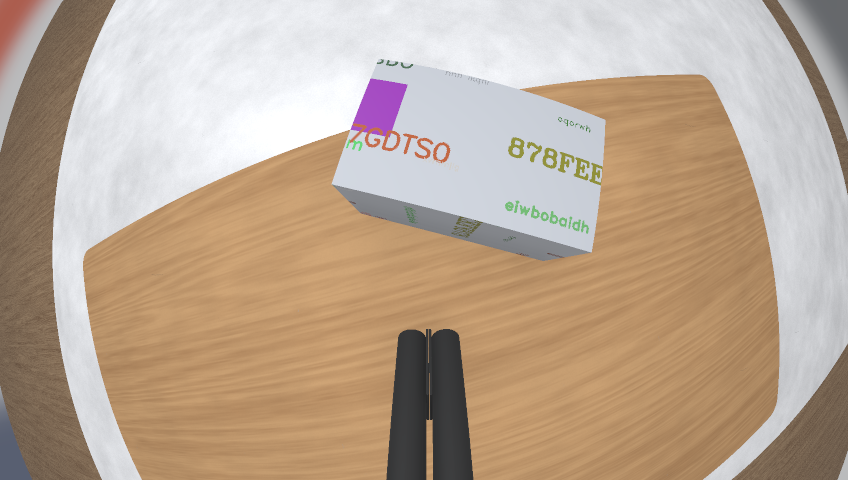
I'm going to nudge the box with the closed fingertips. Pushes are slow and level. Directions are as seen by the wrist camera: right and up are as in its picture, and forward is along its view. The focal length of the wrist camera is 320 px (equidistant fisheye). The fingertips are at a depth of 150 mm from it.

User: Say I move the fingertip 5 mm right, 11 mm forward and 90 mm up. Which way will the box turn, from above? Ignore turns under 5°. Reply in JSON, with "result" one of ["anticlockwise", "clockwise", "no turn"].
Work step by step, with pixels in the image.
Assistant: The push goes from [428, 343] to [437, 163].
In the image, it goes mostly up.
The center of mass is at [473, 167]. Projected to the push's height, it's at [468, 179].
The push's line passes left of the center of mass.
Pushing up, left of the center of mass, turns it clockwise.
Answer: {"result": "clockwise"}

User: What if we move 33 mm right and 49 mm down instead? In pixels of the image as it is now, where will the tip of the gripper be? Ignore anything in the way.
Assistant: [489, 424]

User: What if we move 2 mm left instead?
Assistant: [425, 343]

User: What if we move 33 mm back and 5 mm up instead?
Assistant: [430, 356]
